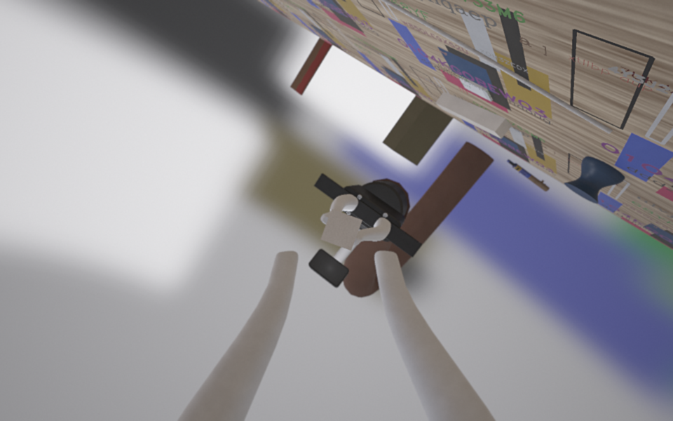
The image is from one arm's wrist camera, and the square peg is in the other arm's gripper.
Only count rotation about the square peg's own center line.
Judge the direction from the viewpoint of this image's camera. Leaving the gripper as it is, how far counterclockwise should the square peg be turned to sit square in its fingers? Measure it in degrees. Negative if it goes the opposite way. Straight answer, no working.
-16.6
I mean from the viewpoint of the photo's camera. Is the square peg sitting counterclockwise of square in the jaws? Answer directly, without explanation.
yes
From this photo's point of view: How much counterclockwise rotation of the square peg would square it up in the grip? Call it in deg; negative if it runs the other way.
-16.6
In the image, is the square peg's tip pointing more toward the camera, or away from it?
toward
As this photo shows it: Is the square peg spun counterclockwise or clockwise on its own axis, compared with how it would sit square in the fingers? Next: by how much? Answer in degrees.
counterclockwise, 16.6°
